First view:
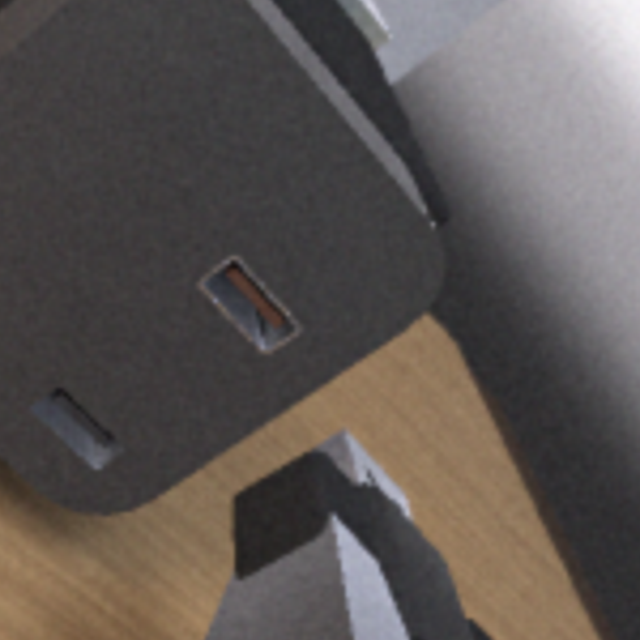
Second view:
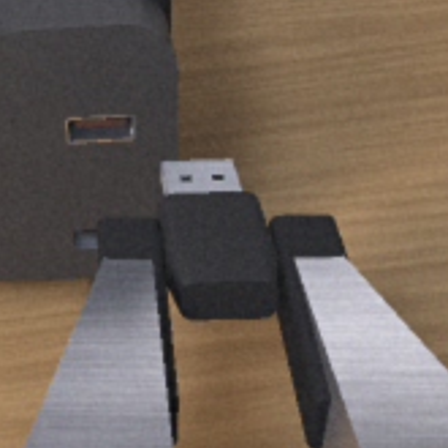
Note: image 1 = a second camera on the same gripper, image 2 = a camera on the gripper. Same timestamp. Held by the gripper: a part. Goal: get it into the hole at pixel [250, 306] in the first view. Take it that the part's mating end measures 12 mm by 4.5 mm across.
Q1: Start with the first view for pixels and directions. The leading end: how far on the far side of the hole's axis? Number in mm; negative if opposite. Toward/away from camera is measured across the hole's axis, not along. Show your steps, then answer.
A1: The first view: leading end at [358, 471], hole at [250, 306]
The second view: leading end at [196, 170], hole at [100, 129]
Let g be the gap along the axis, d the offset away from the first view's camera, and s the offset to the right in the first view
s ≈ 7.1 mm
In the first view it looks 20.2 mm out along the axis: 0.52 g + 0.86 d - 0.03 s = 20.2
In the second view it looks 15.7 mm across the axis (right is positive): 0.89 d + 0.46 s = 15.7
Solving: g = 16.2 mm, d = 14.0 mm
Final answer: 14.0
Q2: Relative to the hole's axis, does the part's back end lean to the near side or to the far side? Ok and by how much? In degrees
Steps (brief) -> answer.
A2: If it were straight, the part would be seen about 38° from end-on
It's seen about 38° from end-on
Its back end leans 38 - 38 = 0°
Final answer: 0°
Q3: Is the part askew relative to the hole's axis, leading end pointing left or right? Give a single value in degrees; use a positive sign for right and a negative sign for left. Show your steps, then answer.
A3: Leading end at [358, 471]
20 mm back along its center line: [393, 592]
If it were straight, that would be at [391, 592]
The difference has a component of 1.2 px right
At about 10.34 px/mm, that's 1.2 / 10.34 = 0.1 mm
Its back end leans asin(0.1 / 20) = 0° that way
Final answer: 0
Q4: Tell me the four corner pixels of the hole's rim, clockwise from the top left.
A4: [201, 283], [234, 258], [298, 329], [265, 352]
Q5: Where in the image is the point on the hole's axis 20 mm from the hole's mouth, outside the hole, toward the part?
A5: [271, 404]
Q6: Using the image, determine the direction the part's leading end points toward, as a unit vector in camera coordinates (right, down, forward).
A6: [0.00, -0.56, 0.83]
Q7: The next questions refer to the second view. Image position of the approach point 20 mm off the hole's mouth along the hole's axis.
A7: [106, 190]
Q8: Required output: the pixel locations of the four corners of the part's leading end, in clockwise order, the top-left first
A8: [161, 160], [232, 158], [231, 179], [161, 182]
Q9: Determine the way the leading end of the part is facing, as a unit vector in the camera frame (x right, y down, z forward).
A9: [0.04, -0.52, 0.85]
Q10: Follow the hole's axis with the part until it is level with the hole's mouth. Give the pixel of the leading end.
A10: [184, 121]
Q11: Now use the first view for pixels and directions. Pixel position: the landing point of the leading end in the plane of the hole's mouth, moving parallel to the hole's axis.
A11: [335, 389]
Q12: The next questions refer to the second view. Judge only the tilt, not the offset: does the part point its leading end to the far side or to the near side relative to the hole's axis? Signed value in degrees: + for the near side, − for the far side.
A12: 0
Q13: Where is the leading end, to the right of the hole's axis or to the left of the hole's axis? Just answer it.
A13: Right
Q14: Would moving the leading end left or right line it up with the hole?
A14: Left
